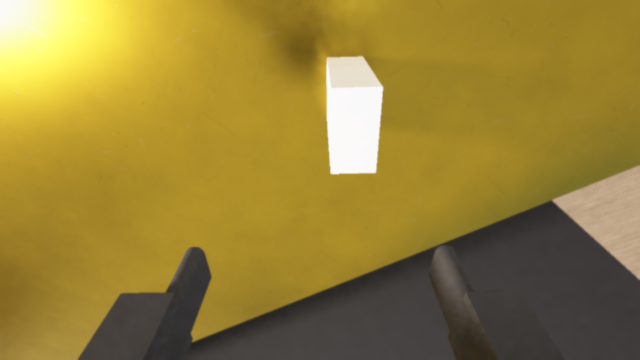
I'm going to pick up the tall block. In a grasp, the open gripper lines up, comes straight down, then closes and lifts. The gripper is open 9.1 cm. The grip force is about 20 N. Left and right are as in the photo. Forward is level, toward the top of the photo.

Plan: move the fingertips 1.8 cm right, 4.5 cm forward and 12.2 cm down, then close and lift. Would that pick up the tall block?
Yes

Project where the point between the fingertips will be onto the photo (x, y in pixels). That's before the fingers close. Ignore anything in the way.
(345, 77)

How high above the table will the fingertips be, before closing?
6.3 cm
